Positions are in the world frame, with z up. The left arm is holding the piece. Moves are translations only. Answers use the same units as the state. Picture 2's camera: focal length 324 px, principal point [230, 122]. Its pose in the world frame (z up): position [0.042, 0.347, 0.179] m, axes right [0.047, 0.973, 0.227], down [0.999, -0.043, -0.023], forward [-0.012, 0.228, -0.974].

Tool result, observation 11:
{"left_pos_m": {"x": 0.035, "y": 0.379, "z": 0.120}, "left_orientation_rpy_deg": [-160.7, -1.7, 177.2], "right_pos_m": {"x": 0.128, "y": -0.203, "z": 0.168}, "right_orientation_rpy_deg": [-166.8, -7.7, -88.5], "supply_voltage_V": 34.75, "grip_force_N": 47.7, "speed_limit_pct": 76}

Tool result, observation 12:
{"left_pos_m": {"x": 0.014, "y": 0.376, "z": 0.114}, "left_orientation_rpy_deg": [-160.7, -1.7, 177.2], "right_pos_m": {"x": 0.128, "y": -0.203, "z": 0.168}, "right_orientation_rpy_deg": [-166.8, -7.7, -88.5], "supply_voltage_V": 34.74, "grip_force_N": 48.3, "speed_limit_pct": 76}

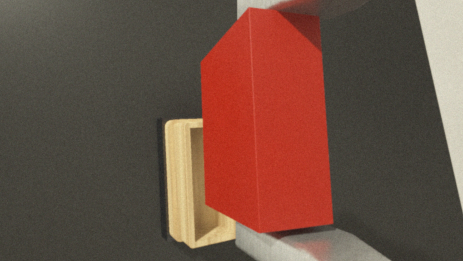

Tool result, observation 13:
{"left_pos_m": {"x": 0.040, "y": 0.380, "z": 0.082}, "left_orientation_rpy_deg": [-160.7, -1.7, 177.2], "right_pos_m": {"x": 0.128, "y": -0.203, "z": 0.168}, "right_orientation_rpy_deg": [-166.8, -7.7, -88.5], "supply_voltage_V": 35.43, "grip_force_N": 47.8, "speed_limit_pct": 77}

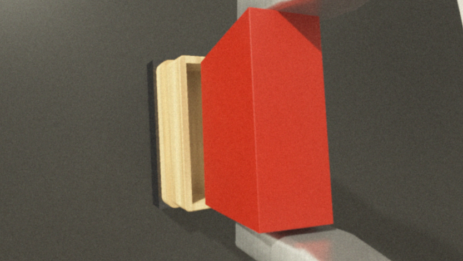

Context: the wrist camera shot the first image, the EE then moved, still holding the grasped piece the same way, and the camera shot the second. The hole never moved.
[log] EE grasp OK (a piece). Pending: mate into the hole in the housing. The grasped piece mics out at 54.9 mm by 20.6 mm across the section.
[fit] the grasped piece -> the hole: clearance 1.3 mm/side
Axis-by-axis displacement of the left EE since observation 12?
{"x": 0.026, "y": 0.004, "z": -0.032}

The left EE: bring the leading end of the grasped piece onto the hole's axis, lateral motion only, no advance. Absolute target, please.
{"x": 0.040, "y": 0.379, "z": 0.082}

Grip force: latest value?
47.8 N
